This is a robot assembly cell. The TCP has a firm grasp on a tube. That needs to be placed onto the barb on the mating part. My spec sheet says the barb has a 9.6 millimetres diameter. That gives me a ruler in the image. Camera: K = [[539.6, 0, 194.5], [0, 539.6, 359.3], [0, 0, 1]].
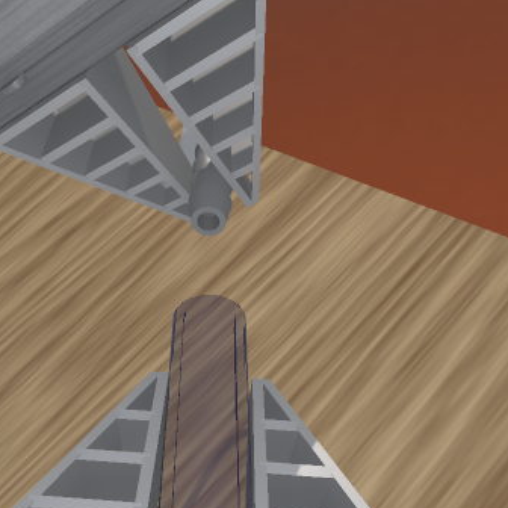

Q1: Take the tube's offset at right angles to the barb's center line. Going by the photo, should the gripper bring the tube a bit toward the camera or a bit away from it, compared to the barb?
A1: A bit toward the camera, 5.0 mm.
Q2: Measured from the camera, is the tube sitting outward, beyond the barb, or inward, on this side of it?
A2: Outward
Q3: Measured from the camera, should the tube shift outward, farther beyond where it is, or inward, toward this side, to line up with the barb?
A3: Inward
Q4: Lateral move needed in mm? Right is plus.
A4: -1.8 mm
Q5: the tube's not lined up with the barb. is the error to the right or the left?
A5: to the right
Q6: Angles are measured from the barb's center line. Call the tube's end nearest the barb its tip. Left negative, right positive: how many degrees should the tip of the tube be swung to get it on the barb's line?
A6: 2°
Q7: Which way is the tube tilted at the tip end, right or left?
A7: Left
